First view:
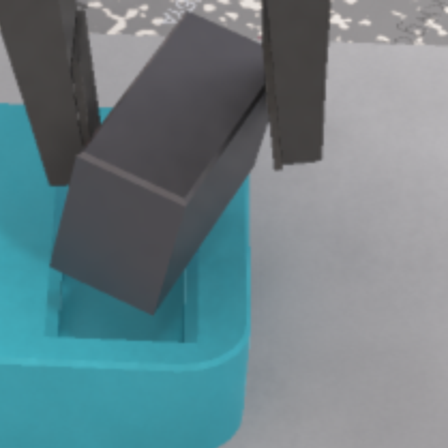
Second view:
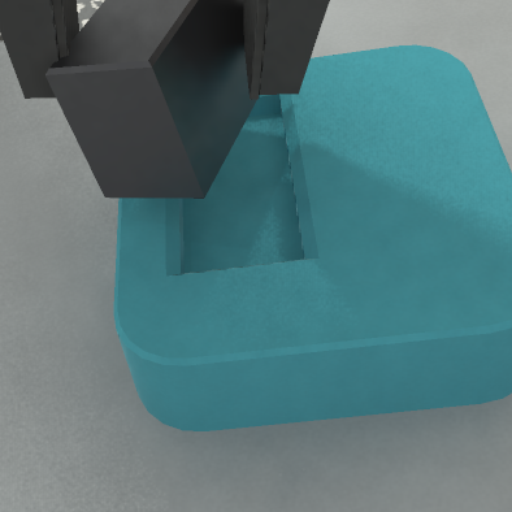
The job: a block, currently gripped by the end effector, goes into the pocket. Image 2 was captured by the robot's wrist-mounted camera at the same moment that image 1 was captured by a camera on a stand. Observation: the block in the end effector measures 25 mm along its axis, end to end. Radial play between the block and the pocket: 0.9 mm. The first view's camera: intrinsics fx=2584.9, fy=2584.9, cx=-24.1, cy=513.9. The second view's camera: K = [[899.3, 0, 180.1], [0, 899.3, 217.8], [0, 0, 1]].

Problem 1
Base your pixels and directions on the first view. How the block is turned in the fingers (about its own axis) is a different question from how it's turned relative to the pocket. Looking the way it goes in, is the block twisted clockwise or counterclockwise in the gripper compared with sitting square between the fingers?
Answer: It's twisted clockwise in the gripper.

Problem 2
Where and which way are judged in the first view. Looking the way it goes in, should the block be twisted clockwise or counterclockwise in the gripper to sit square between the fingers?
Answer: It should be twisted counterclockwise in the gripper.

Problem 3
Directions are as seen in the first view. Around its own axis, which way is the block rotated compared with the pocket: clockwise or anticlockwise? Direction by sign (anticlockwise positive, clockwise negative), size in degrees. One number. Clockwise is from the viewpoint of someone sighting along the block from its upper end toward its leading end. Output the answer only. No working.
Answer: -22

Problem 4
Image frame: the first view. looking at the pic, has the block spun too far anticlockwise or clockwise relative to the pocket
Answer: clockwise
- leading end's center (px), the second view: (201, 122)
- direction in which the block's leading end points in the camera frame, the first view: [-0.15, 0.62, 0.77]
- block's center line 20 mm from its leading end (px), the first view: (180, 124)

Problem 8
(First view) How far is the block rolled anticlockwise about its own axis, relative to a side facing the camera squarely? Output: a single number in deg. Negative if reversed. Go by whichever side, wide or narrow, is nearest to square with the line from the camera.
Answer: -13
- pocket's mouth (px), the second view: (233, 167)

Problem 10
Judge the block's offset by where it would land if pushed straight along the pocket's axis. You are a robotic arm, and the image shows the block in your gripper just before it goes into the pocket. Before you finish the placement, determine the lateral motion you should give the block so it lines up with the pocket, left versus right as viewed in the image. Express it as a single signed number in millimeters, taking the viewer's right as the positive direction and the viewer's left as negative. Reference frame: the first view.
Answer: -4.3 mm

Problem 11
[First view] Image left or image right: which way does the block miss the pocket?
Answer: Image right
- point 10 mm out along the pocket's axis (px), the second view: (226, 122)
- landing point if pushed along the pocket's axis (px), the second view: (207, 159)

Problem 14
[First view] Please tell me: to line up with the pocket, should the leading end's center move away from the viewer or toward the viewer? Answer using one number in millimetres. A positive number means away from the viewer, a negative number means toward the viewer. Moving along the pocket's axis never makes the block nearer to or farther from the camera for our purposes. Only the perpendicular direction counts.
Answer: 3.0

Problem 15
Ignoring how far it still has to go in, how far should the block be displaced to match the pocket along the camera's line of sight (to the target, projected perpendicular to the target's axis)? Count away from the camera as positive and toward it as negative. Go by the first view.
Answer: +3.0 mm

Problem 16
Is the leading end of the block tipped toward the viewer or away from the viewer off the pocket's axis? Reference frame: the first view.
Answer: away

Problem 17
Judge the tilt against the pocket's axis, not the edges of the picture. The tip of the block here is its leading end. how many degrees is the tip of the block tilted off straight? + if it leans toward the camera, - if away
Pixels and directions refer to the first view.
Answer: -6°
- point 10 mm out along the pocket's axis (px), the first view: (127, 197)
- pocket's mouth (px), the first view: (124, 247)

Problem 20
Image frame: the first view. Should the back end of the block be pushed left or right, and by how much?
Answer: Left, 9°
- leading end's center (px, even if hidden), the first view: (153, 218)
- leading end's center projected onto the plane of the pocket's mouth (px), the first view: (151, 260)
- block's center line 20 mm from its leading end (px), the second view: (161, 18)
